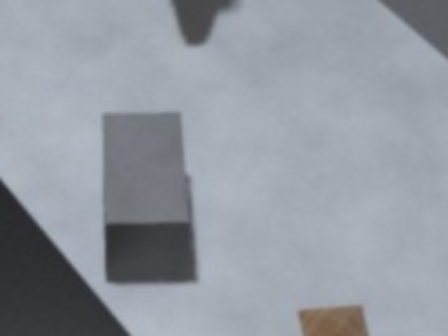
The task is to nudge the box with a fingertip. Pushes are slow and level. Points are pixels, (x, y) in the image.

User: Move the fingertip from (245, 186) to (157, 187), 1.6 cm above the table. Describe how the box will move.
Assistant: It slides, and turns counterclockwise by about 25° (seen from above).
